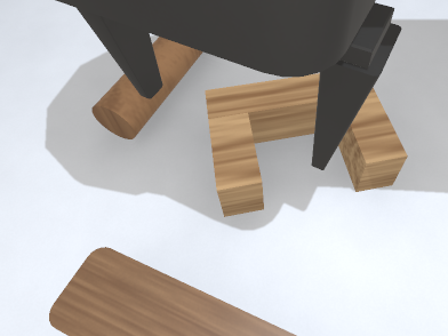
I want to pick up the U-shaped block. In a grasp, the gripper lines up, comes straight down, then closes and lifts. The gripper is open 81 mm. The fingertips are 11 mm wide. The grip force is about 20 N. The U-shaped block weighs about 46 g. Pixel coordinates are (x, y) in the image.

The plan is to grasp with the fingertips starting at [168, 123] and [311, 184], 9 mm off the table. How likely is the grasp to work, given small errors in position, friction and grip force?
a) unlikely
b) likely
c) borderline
c
